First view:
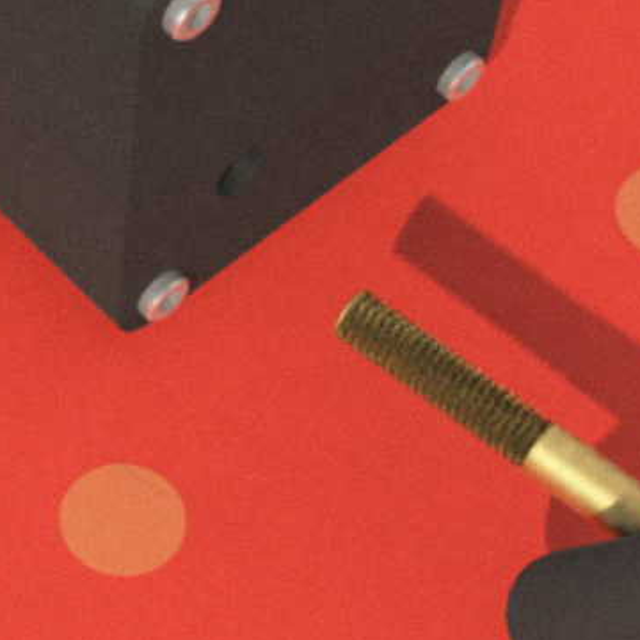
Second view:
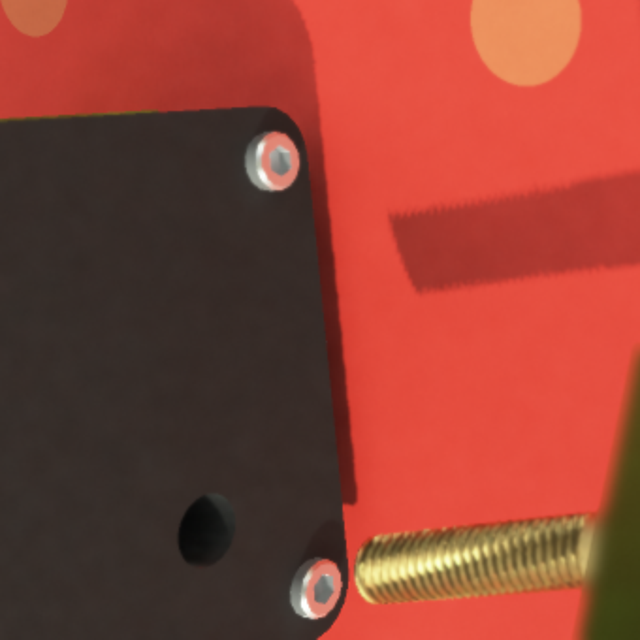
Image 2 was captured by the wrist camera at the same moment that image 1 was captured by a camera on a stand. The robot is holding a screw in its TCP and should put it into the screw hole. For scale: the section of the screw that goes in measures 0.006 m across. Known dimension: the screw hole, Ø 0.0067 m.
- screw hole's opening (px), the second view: [207, 530]
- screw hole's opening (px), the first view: [239, 172]
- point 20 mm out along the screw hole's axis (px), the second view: [376, 551]
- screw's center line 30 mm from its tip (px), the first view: [602, 492]
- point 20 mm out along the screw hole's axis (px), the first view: [379, 301]
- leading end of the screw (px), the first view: [349, 311]
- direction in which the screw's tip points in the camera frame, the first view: [-0.77, -0.56, 0.30]
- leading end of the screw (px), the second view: [375, 569]
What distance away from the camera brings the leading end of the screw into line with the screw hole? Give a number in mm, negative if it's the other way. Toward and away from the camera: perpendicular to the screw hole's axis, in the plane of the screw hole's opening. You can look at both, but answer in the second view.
-2
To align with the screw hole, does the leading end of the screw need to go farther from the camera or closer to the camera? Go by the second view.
closer
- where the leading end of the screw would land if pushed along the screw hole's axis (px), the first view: [221, 193]
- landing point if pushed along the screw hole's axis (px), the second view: [222, 549]
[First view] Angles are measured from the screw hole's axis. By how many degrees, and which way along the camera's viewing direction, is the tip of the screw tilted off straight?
6.6° toward the camera
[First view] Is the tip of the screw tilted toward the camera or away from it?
toward
